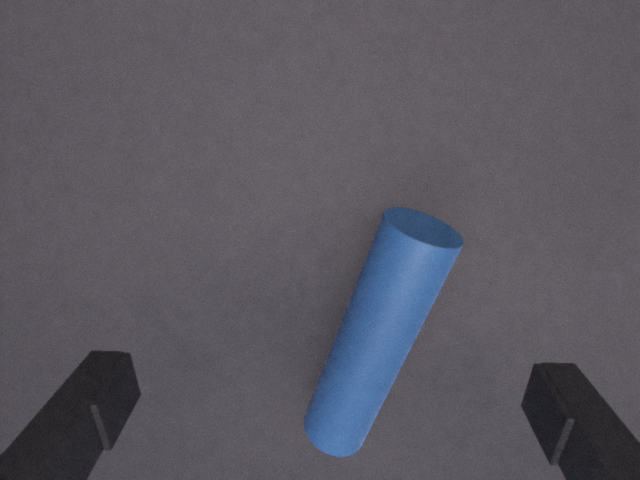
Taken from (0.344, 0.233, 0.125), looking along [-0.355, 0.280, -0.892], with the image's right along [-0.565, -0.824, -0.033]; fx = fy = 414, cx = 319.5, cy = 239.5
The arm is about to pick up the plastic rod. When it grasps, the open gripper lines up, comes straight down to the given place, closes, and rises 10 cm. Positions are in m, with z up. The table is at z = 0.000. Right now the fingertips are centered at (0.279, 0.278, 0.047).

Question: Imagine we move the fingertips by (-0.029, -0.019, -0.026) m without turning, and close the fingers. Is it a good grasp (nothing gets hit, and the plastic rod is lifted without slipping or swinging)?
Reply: No.
